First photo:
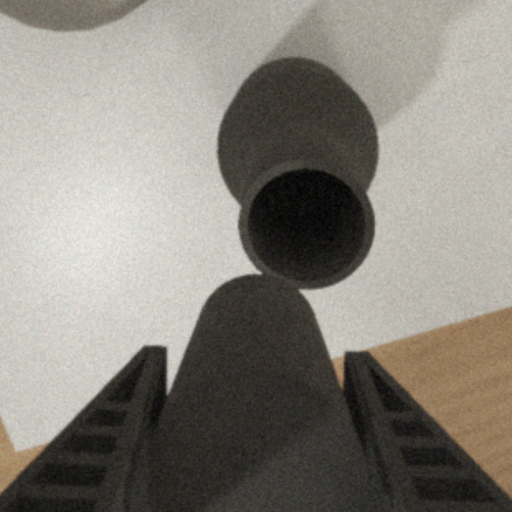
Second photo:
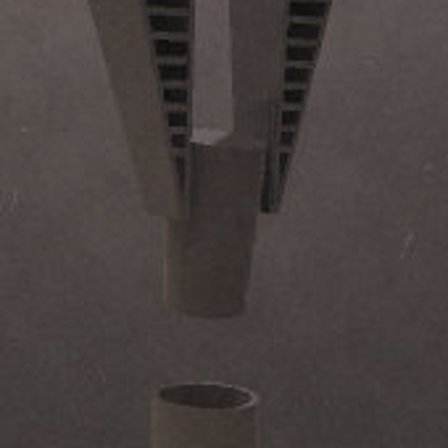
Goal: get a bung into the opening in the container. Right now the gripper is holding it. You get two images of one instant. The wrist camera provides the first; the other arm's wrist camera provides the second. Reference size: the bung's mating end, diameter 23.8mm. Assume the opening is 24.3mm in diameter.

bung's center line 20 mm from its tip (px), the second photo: [210, 230]
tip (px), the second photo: [204, 306]
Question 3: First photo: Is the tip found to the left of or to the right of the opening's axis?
left
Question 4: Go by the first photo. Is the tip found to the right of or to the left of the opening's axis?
left
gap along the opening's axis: 20.1 mm
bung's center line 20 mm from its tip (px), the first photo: [256, 385]
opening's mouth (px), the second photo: [206, 395]
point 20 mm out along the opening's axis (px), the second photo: [208, 319]
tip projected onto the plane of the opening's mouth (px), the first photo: [260, 287]
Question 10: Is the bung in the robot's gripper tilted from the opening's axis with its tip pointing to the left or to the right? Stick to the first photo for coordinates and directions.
left
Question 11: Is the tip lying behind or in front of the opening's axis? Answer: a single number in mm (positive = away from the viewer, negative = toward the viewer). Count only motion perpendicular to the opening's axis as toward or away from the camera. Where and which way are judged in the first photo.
13.6
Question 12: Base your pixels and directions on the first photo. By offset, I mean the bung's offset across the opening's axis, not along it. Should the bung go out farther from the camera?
No
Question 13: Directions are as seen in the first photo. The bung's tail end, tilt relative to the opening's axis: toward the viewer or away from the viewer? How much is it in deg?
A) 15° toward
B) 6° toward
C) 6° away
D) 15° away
B
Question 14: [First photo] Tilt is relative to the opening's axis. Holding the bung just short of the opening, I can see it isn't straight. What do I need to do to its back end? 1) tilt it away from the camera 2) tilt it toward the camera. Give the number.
1
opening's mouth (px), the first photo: [306, 225]
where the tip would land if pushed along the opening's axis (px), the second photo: [202, 380]
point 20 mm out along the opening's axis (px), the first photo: [310, 262]
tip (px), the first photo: [257, 333]
